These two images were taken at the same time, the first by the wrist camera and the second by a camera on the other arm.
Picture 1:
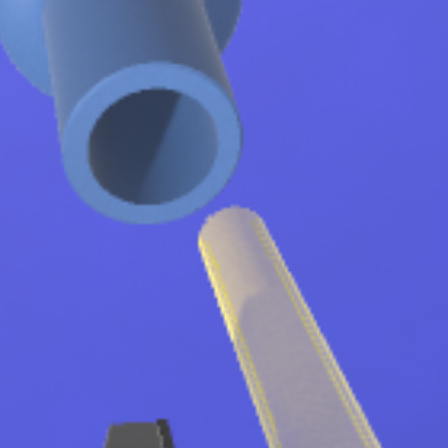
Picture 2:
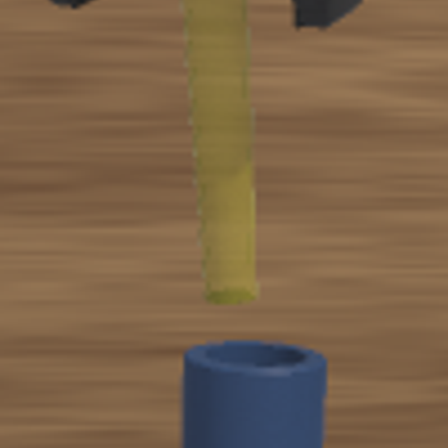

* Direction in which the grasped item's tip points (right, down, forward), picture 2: [0.06, 0.93, 0.36]
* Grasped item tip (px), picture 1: [231, 237]
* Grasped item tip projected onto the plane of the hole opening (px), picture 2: [229, 338]
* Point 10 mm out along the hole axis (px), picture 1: [163, 195]
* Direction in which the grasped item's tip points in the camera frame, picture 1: [-0.13, -0.61, 0.78]
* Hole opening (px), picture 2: [255, 355]

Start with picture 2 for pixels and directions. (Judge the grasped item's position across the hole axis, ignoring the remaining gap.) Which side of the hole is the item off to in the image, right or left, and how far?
Left, 4 mm
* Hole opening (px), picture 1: [153, 148]
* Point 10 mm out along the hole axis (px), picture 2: [257, 286]
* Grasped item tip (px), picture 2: [230, 298]
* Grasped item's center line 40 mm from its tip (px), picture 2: [216, 27]

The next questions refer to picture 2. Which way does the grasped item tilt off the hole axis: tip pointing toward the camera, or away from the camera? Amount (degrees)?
Away, 2°
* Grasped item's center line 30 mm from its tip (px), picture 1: [298, 389]

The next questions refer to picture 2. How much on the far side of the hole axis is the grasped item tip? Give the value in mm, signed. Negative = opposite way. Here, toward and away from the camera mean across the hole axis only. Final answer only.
11

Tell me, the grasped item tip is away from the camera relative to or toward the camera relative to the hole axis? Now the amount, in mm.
Away, 11 mm
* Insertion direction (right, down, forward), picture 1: [-0.08, -0.66, 0.75]
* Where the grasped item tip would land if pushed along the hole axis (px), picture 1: [223, 209]
